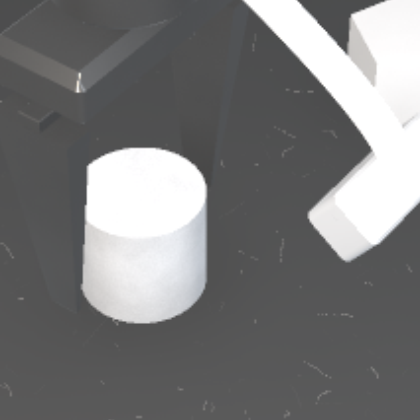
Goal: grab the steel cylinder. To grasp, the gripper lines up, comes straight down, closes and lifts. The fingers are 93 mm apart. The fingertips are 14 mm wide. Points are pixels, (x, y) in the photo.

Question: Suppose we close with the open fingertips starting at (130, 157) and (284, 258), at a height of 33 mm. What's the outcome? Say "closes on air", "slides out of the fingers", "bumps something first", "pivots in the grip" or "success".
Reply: slides out of the fingers
